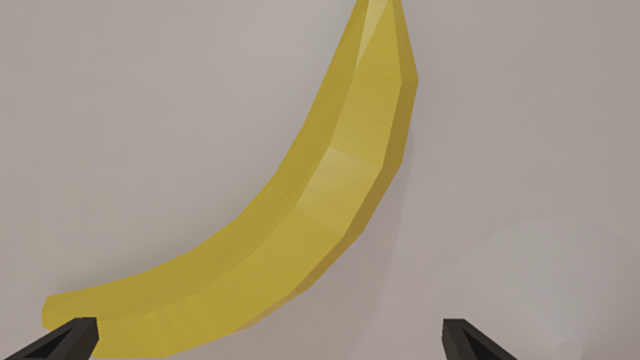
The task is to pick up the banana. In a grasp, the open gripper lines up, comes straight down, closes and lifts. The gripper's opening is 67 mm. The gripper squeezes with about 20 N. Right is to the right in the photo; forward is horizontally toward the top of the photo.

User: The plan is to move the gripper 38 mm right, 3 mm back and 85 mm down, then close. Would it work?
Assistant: No.

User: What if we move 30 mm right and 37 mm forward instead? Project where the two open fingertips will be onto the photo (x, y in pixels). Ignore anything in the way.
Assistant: [246, 142] and [632, 143]

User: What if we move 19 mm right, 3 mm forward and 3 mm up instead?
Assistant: [190, 324] and [544, 325]
